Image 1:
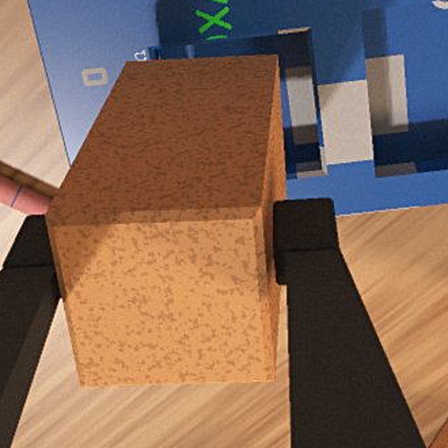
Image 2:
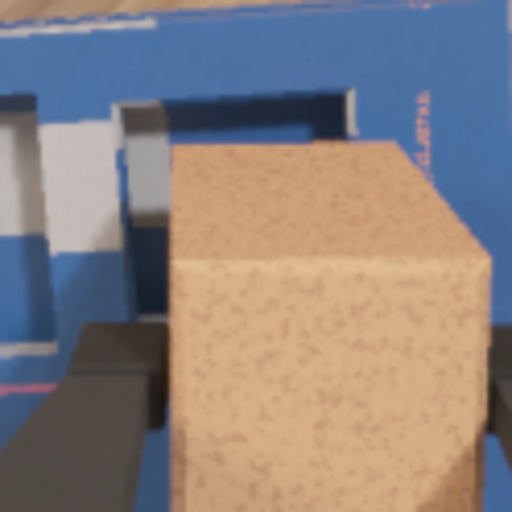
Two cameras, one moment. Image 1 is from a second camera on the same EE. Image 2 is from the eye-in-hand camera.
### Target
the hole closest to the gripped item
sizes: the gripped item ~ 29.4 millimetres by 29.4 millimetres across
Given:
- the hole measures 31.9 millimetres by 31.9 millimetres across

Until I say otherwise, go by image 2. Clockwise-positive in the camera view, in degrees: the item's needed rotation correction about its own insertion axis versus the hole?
-4°
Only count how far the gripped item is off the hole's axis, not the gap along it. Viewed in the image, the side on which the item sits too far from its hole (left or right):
Right
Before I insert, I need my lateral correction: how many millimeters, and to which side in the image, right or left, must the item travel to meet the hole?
5.8 mm, left
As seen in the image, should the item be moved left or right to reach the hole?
Left
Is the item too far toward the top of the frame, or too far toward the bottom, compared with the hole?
Too far toward the bottom
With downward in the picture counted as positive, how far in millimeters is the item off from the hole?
+2.3 mm
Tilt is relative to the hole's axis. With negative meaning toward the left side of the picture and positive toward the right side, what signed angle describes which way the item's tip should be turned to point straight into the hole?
+3°
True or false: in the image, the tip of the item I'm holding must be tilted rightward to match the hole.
True
